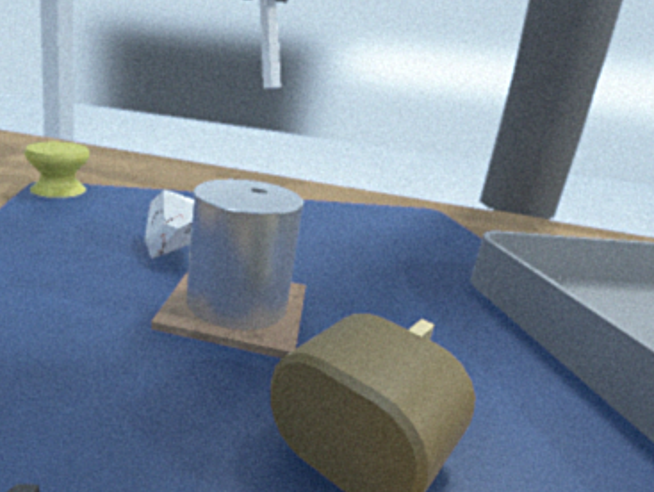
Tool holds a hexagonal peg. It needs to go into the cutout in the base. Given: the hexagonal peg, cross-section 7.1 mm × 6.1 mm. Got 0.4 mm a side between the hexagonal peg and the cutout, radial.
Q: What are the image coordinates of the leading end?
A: (272, 87)
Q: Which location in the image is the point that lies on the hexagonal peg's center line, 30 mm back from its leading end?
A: (268, 4)
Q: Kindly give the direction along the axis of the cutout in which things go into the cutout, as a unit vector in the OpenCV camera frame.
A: [-0.09, 0.94, 0.32]
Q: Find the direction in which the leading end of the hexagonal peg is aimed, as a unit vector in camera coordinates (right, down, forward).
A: [0.07, 0.98, 0.18]
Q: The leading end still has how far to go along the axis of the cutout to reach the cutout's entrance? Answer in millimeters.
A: 40.6 mm
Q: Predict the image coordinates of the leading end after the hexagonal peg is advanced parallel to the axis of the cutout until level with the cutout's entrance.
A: (259, 189)
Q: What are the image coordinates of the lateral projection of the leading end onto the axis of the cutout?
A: (271, 88)
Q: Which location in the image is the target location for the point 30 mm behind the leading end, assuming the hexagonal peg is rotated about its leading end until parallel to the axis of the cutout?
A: (282, 2)
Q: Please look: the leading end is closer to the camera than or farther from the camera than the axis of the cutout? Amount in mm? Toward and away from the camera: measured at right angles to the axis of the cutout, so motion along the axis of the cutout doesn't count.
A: Hard to tell from this view: somewhere between 6.0 mm closer and 5.0 mm farther. A closer look or another angle would help.
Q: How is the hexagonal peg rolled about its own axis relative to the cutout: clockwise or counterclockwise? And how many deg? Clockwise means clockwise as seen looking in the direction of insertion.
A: Can't tell exactly from this view: probably between 2° clockwise and 43° counterclockwise. A closer look or another angle would help.
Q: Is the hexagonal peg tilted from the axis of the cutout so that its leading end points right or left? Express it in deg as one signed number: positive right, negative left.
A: +10
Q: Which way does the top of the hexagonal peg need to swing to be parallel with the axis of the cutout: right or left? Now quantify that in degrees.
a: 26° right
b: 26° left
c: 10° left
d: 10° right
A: d
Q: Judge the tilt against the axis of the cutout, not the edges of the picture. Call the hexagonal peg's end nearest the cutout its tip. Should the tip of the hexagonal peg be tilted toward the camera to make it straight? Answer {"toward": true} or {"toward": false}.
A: {"toward": false}
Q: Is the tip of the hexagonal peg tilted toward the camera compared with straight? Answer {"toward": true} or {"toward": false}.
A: {"toward": true}
